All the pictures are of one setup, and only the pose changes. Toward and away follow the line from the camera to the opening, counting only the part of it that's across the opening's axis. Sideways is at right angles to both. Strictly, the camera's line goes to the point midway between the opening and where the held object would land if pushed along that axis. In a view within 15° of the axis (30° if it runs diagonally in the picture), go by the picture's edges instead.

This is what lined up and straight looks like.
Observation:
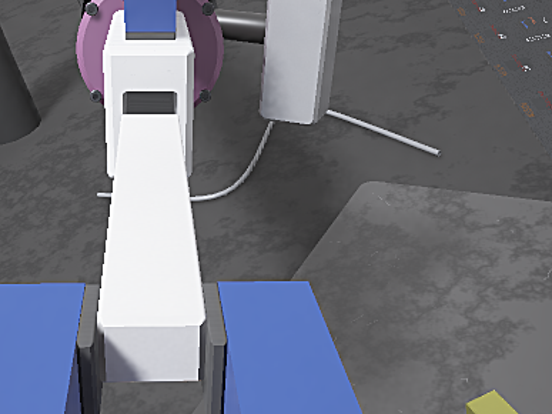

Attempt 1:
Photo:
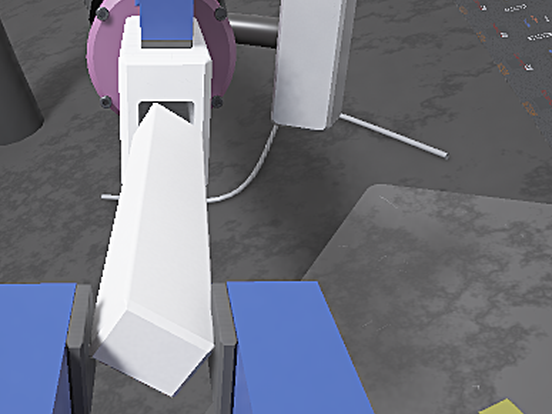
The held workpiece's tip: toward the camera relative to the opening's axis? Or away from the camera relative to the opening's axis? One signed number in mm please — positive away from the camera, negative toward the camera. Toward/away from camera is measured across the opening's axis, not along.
-1.6

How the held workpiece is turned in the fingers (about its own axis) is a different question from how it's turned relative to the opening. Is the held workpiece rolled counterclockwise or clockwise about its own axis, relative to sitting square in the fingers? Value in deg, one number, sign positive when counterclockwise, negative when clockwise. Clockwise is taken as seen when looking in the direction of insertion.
-32

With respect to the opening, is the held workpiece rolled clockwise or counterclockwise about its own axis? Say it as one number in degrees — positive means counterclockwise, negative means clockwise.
-32

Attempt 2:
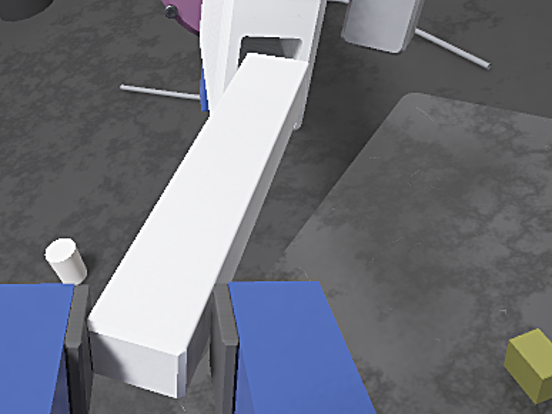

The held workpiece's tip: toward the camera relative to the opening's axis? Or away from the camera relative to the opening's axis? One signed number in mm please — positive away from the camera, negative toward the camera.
-1.6

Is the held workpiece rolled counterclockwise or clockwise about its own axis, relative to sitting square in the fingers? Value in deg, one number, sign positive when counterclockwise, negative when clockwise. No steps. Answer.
0

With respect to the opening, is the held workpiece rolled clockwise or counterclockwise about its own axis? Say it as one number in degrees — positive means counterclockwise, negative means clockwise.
+3

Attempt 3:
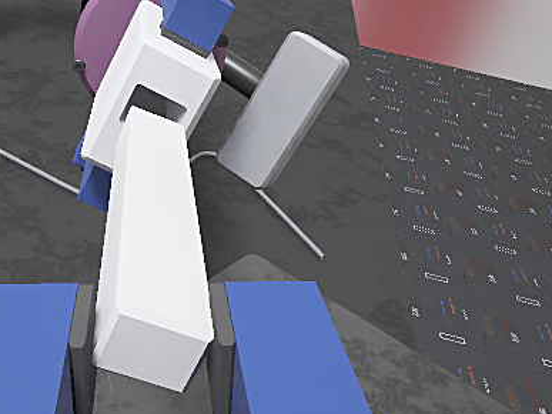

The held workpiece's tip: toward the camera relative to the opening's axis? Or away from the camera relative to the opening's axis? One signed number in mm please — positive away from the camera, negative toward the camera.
+1.7

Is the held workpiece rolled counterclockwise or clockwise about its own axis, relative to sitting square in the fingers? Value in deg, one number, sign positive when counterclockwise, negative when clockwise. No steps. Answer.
-22

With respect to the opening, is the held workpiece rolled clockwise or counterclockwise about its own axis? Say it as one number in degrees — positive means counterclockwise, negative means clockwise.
+5

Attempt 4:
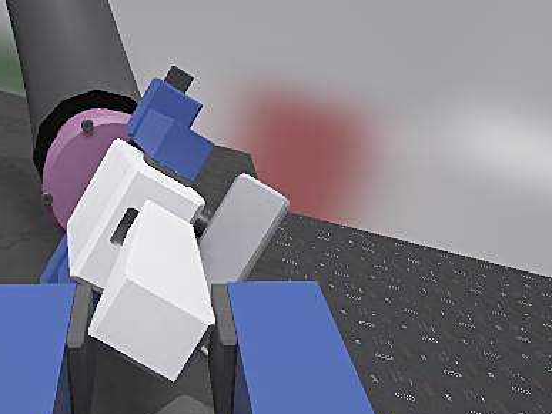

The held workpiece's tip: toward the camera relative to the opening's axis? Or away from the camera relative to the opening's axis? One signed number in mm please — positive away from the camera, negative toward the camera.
-2.7

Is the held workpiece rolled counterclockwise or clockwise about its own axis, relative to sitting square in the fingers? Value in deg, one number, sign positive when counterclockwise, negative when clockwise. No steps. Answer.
-31

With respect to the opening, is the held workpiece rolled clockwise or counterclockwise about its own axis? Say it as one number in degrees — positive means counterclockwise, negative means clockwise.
0

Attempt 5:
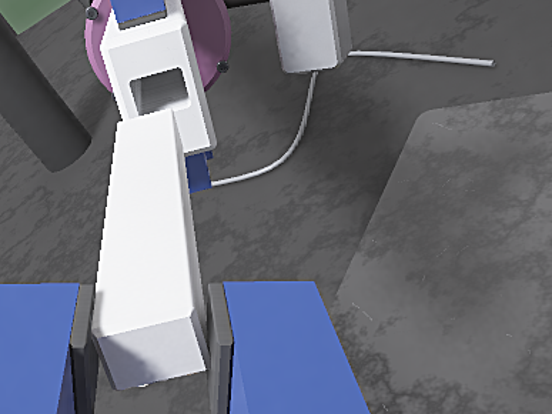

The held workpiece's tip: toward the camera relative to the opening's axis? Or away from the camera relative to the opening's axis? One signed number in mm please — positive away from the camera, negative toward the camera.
+4.1

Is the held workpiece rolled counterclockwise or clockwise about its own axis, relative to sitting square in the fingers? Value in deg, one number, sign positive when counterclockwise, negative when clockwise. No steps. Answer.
+15

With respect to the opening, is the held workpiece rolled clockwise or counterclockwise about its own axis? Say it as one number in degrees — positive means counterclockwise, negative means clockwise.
0

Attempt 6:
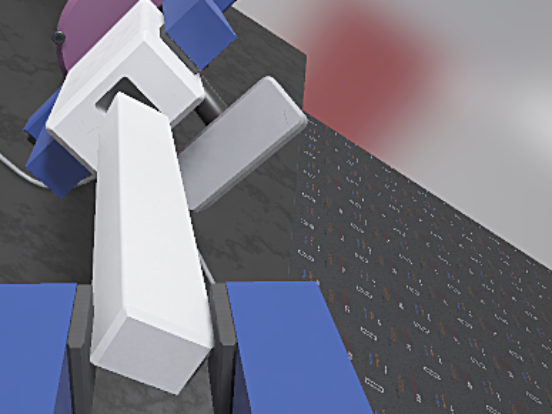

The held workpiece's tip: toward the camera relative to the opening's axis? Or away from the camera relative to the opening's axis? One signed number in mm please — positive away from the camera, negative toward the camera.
-0.9

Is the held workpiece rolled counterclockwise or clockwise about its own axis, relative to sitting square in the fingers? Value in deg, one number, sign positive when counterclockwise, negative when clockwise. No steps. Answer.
-29

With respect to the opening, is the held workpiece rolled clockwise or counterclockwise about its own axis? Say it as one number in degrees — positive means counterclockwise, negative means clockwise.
+18
